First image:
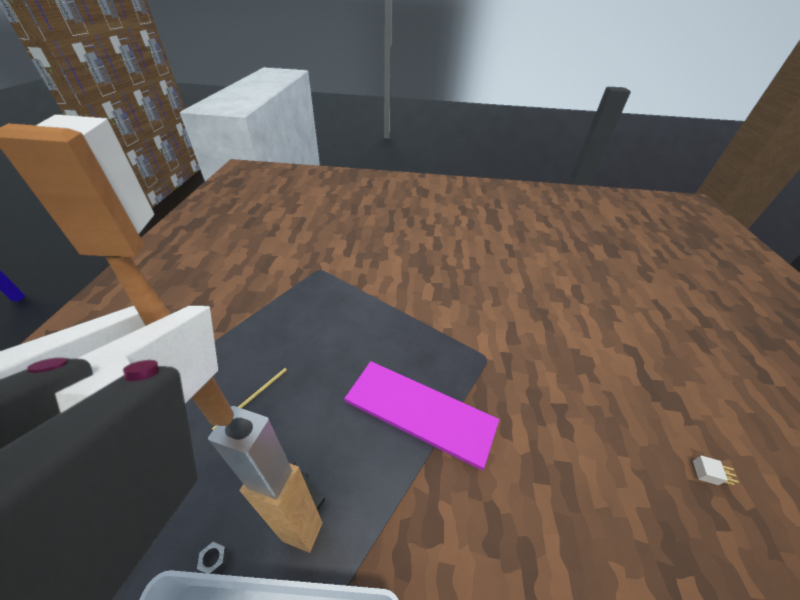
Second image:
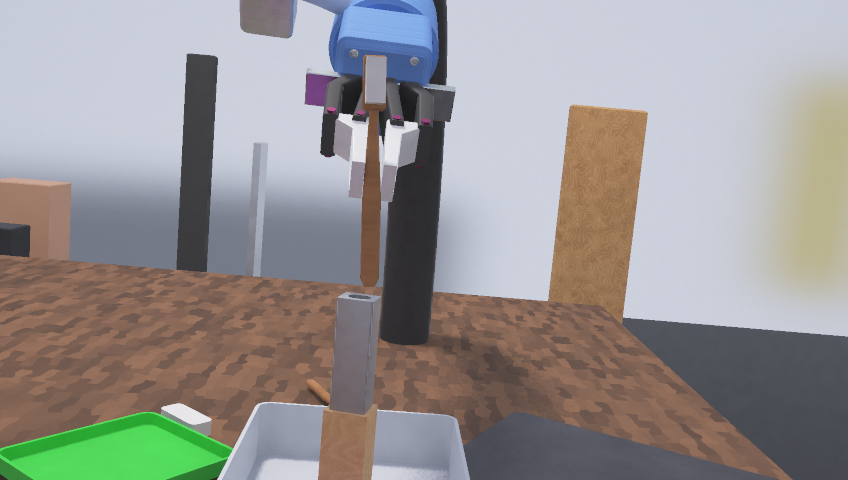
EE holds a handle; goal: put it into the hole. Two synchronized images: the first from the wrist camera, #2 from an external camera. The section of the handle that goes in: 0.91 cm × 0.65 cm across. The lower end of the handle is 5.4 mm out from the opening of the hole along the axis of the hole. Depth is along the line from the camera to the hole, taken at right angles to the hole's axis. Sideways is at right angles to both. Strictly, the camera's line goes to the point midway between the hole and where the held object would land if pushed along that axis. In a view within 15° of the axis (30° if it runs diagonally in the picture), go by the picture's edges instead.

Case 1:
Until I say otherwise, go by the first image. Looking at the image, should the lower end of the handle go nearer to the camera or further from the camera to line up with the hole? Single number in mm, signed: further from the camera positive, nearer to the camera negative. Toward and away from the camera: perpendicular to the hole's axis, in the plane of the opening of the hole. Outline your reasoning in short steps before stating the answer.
The first image: leading end at [224, 421], hole at [238, 428]
The second image: leading end at [369, 286], hole at [359, 296]
Let g be the gap along the axis, d the offset away from the first image's camera, and s the offset to the right in the first image
s ≈ -2.9 mm
In the first image it looks 5.5 mm out along the axis: 0.54 g + 0.84 d + 0.01 s = 5.5
In the second image it looks 5.3 mm out along the axis: 0.98 g - 0.14 d - 0.15 s = 5.3
Solving: g = 5.4 mm, d = 3.1 mm
Final answer: -3.1
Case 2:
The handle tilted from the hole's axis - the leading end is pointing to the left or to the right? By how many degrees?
0 deg
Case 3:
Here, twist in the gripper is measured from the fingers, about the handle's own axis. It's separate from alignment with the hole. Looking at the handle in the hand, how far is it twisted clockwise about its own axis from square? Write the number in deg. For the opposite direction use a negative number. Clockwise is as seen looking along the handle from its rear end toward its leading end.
-4
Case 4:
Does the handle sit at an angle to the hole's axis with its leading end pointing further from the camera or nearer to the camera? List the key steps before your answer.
If it were straight, the handle would be seen about 35° from end-on
It's seen about 31° from end-on
Its rear end leans 35 - 31 = 4° nearer to the camera, so its leading end points further from the camera
Final answer: further
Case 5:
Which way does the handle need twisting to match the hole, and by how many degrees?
Clockwise, 20°
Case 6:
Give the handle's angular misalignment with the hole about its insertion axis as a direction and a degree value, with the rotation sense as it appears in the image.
anticlockwise 20 deg
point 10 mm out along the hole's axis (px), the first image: [231, 416]
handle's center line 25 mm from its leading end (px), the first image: [203, 389]
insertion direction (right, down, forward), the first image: [-0.04, 0.72, 0.69]
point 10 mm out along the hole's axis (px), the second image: [361, 276]
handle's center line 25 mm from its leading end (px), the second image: [370, 235]
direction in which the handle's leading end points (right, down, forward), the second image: [-0.03, 1.00, 0.09]
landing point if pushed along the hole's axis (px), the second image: [368, 297]
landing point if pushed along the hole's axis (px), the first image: [228, 427]
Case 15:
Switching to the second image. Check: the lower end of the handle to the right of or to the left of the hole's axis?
right
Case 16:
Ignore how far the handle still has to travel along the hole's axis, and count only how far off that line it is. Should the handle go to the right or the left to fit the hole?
It should go to the left.
